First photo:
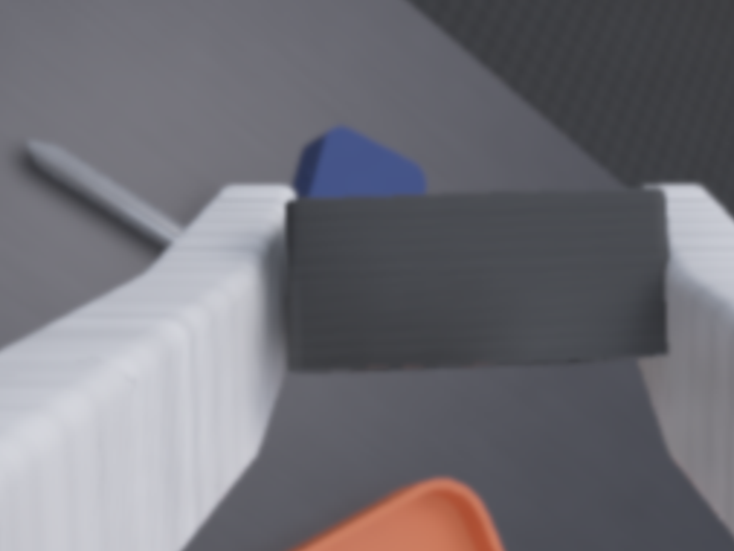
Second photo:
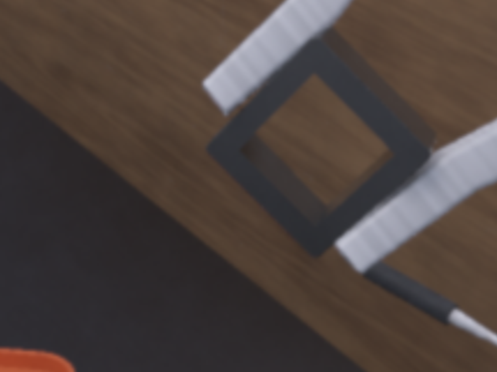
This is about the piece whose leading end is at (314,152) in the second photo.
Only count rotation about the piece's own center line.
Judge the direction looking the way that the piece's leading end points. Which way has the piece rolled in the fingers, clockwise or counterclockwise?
Clockwise
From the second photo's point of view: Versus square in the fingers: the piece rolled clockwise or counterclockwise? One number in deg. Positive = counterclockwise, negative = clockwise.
+5
